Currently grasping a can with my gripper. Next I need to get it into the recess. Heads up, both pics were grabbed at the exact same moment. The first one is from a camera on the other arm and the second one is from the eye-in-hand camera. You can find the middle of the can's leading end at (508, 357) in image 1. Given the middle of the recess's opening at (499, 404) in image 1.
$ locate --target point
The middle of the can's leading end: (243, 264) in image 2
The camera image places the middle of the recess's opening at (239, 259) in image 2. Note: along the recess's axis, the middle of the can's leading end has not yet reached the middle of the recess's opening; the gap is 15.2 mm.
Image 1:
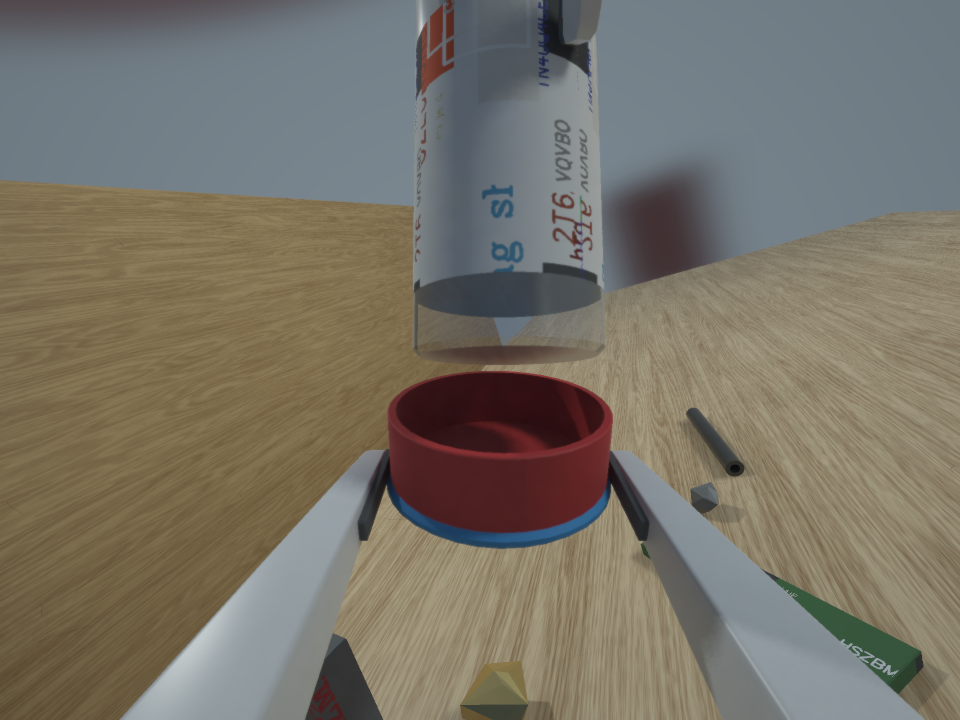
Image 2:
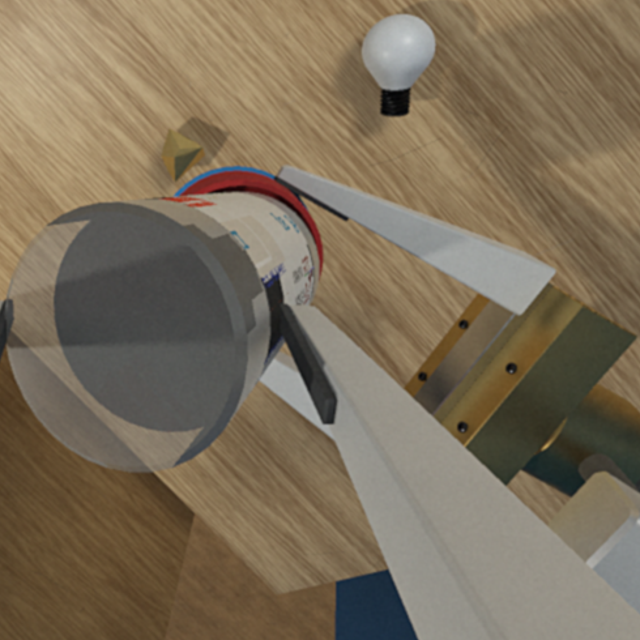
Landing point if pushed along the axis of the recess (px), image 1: (506, 402)
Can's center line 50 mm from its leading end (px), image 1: (506, 203)
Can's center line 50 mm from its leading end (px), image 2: (207, 284)
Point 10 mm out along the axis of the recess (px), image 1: (499, 374)
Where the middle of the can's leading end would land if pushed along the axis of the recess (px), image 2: (240, 252)
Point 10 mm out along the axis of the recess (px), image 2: (242, 266)

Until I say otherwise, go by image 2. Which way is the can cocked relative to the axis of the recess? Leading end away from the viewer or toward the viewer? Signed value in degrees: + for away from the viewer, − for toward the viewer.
+16.4

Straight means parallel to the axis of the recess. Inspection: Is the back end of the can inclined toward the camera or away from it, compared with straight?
The back end is inclined 16.4° toward the camera.

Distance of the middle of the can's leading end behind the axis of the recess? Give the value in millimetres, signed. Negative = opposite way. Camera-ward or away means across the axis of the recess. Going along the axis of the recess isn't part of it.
-2.8

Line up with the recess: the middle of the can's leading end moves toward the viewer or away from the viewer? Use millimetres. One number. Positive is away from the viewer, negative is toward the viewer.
+2.8

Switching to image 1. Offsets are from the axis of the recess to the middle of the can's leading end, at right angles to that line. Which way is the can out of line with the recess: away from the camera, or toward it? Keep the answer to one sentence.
It is out of line away from the camera.

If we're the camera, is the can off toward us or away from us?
away from us

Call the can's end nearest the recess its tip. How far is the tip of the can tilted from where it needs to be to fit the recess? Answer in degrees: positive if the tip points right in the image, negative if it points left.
+1.9°

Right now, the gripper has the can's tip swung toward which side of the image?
Right
